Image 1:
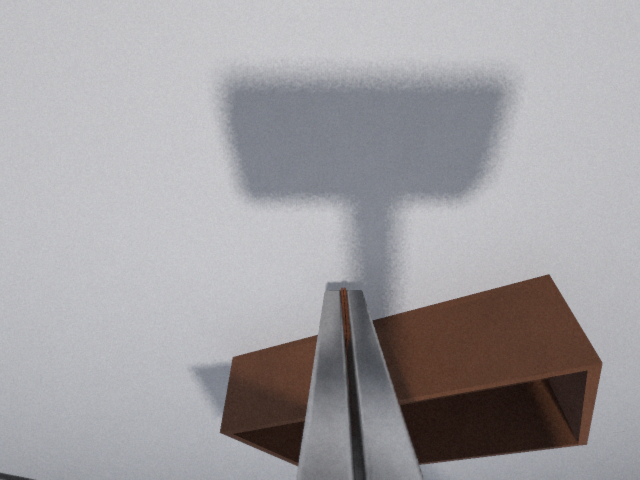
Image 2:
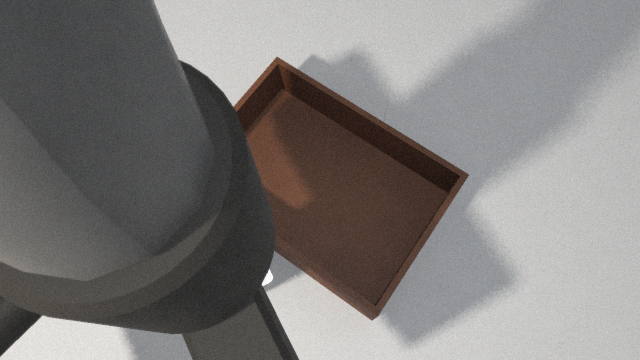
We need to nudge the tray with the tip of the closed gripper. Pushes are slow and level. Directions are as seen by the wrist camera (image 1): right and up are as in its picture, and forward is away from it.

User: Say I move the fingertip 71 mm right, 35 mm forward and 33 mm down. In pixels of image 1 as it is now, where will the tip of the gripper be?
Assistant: [486, 356]

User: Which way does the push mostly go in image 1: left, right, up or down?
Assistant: right

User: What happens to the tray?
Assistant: It slides, and turns clockwise by about 35° (seen from above).

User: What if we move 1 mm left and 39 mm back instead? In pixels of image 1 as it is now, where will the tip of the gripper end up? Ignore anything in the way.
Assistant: [349, 324]

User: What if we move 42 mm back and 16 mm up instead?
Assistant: [353, 264]
